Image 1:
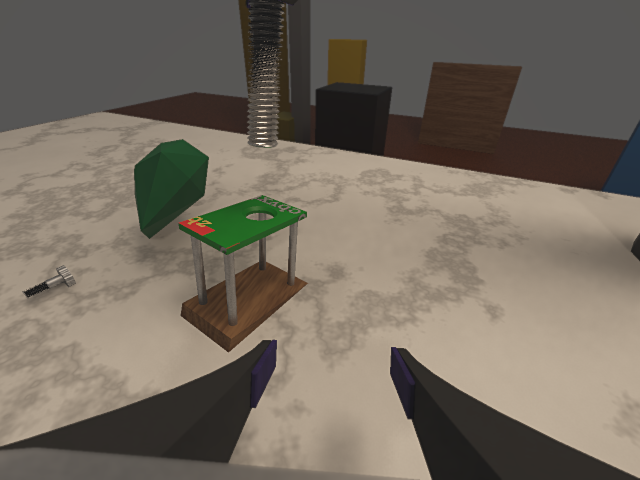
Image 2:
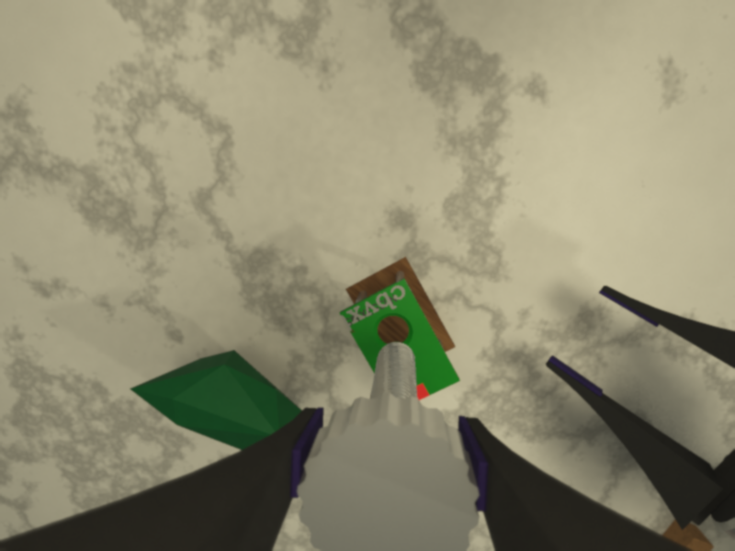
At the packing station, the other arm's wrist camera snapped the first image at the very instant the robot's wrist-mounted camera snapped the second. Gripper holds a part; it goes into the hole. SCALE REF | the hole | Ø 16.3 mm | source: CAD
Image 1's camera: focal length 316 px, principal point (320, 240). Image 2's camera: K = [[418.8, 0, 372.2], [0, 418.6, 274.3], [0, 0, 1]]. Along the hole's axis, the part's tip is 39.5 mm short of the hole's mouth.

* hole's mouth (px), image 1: (259, 212)
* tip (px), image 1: (262, 144)
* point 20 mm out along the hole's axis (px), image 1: (259, 179)
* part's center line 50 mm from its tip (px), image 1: (265, 30)
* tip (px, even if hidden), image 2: (396, 359)
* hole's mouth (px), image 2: (393, 332)
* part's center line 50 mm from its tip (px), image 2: (392, 416)
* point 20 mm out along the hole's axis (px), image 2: (392, 345)
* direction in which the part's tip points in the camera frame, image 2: [0.08, -0.14, 0.99]
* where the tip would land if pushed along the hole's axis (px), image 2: (397, 330)
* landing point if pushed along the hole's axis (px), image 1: (262, 214)
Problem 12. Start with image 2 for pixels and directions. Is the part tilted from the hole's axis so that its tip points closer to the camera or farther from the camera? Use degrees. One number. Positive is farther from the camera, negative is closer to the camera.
2
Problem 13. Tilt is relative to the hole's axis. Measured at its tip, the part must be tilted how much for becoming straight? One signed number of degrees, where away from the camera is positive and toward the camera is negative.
-2°
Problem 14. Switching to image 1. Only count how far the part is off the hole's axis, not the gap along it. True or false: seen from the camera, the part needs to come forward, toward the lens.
False
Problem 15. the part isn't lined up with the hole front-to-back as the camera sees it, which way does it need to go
back, away from the camera
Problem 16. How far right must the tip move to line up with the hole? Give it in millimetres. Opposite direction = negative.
-1.6
